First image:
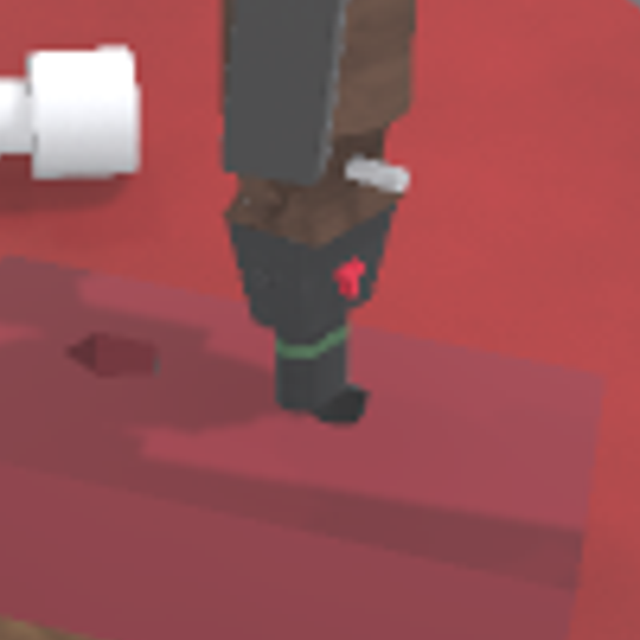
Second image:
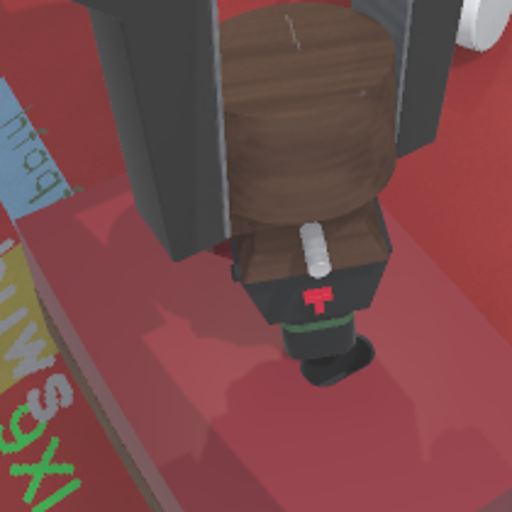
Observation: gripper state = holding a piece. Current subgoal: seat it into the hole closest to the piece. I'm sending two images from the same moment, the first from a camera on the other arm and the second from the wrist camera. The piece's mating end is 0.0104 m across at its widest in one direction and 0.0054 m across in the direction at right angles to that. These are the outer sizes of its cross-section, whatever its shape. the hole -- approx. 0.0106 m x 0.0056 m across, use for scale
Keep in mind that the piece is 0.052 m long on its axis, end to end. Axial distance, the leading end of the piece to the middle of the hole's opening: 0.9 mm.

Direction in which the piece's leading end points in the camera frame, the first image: [0.01, 0.93, 0.38]
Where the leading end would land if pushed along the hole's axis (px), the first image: [310, 400]
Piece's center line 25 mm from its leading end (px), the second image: [307, 226]
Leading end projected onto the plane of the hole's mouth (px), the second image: [319, 346]
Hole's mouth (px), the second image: [337, 359]
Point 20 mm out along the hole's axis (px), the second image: [346, 277]
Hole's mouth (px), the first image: [338, 402]
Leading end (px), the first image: [311, 393]
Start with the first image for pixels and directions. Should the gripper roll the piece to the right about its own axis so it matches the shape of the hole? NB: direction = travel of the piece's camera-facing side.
Yes
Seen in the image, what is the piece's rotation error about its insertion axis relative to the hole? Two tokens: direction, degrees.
clockwise 24
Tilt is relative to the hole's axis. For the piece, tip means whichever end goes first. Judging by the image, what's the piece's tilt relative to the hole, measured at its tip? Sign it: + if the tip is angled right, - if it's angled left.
6°
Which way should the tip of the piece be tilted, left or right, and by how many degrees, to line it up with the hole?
Left, 6 degrees
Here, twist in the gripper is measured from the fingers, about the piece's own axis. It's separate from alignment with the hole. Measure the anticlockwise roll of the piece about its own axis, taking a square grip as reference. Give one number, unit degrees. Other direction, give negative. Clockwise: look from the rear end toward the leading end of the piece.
-24
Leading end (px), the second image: [320, 343]
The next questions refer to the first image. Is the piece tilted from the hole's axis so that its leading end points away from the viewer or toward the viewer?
Away
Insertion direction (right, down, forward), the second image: [-0.02, 0.70, 0.71]
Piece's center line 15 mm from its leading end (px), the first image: [313, 277]
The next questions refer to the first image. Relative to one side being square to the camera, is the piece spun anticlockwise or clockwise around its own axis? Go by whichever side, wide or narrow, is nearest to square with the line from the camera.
Clockwise
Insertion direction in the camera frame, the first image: [-0.11, 0.93, 0.35]
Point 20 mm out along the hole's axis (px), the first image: [362, 245]
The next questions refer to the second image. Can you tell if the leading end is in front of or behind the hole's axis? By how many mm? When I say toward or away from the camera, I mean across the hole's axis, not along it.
2.0 mm behind
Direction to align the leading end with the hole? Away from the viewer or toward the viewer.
Toward
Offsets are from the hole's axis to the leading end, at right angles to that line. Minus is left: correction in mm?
2.7 mm
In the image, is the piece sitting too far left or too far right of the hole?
Left
